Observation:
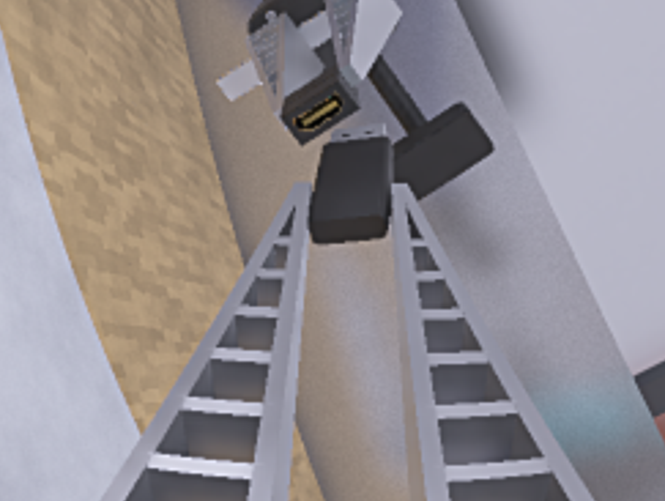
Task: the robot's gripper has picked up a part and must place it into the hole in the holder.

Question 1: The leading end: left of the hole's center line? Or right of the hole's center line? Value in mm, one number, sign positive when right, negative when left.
10.6

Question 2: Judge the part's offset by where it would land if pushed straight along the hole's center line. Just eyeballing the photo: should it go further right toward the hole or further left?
It should go further left.

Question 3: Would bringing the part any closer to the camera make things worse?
No

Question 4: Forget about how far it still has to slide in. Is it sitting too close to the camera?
No

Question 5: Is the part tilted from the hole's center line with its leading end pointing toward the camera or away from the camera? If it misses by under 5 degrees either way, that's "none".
Toward

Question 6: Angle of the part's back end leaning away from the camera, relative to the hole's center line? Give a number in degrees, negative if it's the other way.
12.1

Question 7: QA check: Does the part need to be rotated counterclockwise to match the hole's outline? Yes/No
Yes

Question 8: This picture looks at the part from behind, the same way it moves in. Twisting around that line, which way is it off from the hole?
Clockwise.

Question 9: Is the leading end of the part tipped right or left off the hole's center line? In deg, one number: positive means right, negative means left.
5.8

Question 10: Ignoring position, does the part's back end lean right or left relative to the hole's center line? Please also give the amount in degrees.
5.8 degrees left
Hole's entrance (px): (319, 114)
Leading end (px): (360, 133)
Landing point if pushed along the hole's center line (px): (358, 123)
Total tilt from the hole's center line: 13.4 degrees
